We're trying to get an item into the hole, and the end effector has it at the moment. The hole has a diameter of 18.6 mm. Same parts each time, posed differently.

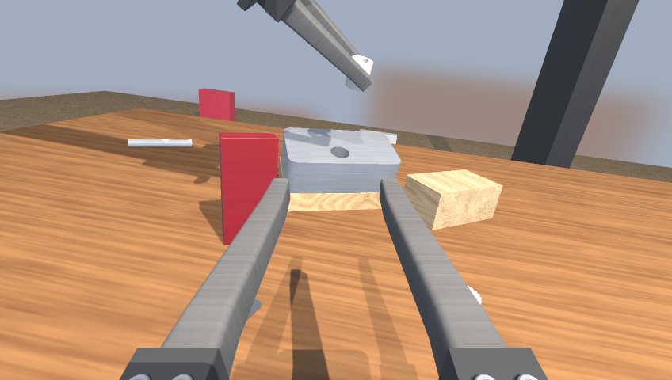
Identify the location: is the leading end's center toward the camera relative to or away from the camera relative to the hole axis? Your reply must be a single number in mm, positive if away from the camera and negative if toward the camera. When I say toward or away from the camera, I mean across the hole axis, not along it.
0

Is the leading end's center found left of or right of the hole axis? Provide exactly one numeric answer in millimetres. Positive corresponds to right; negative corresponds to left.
0

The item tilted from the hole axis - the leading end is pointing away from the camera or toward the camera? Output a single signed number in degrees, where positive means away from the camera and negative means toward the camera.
0

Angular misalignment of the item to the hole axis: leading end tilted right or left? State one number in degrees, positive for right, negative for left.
0

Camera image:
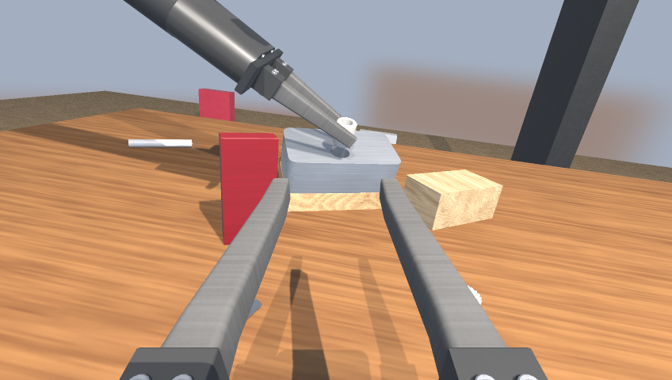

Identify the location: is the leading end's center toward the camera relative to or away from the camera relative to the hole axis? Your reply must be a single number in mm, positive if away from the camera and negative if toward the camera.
0

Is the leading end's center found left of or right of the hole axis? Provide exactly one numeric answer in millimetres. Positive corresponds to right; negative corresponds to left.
0

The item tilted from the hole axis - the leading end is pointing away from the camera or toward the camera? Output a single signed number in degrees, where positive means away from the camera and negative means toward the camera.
0

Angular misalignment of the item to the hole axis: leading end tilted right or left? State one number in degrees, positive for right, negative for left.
0

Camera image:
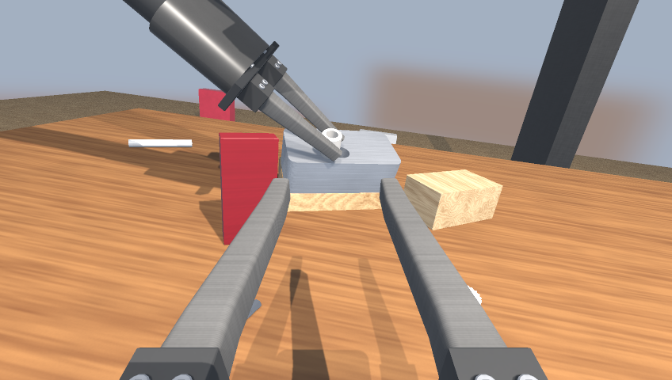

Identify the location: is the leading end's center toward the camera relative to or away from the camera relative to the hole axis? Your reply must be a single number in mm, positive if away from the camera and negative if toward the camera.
-7

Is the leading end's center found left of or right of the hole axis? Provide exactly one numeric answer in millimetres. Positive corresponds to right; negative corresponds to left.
-10

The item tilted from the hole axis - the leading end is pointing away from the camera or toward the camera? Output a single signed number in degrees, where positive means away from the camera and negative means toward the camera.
7

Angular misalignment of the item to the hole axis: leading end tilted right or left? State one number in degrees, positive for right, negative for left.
3

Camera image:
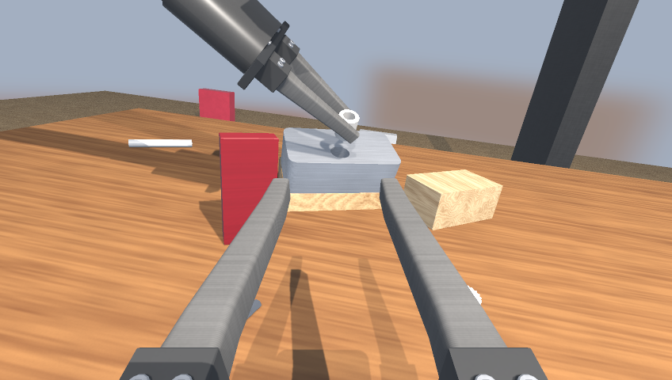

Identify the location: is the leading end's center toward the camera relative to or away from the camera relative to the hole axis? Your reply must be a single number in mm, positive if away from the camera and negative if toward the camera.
0

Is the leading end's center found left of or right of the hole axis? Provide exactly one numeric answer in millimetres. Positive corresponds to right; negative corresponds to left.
0

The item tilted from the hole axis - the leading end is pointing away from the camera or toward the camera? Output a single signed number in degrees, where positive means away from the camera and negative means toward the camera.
10

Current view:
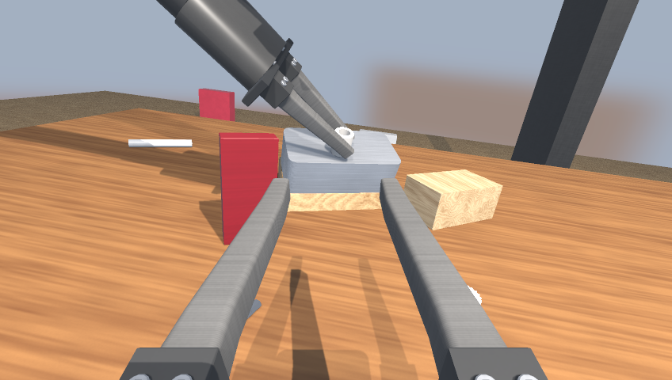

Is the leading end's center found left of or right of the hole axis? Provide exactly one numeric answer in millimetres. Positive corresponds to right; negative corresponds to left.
0

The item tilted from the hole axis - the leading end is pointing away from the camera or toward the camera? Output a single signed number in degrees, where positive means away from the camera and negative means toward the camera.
2

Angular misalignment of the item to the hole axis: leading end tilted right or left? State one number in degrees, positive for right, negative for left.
0

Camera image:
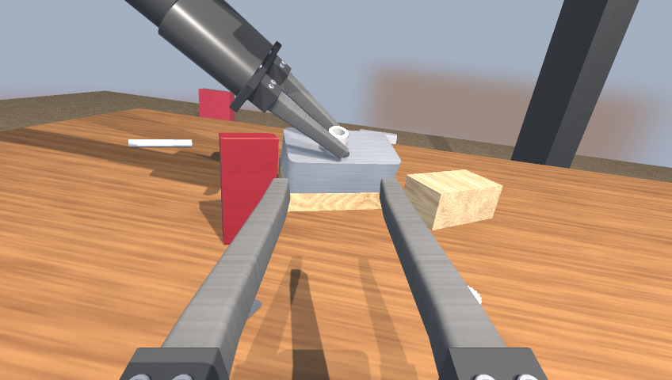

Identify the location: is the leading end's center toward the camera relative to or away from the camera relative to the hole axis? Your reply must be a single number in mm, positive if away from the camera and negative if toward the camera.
-2

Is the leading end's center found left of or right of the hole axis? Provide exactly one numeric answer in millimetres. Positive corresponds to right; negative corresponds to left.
-6

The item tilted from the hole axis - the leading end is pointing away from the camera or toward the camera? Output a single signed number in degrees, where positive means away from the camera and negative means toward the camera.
4

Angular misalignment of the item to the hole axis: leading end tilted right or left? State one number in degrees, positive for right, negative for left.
-1

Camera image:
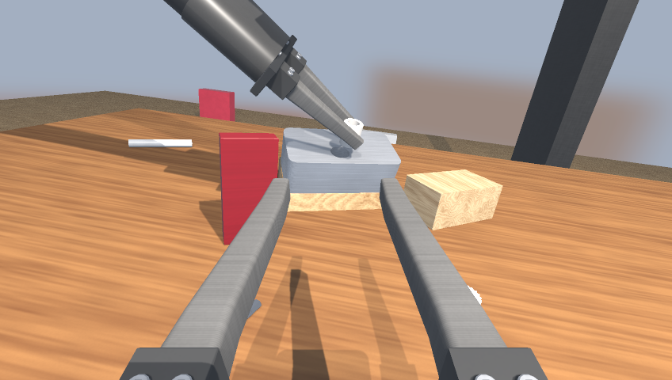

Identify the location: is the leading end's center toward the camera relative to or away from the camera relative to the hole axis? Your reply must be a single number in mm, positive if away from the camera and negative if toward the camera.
3

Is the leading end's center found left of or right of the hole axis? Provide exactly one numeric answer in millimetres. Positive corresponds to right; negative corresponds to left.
6

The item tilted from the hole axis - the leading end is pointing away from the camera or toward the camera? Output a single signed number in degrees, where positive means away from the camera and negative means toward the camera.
-3
